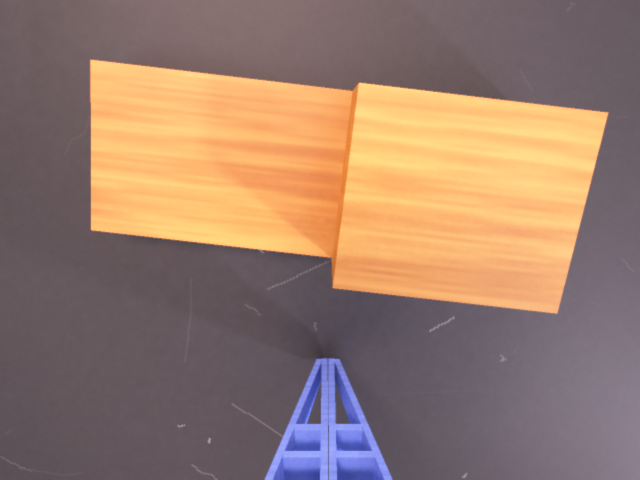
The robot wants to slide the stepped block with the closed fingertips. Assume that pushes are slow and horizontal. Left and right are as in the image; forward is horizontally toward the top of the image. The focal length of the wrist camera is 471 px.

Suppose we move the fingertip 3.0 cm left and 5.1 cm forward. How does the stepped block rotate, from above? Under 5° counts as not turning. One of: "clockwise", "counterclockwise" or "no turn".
clockwise

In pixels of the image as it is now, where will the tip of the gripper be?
(215, 190)

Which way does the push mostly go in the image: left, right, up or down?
up

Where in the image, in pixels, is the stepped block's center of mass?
(360, 179)
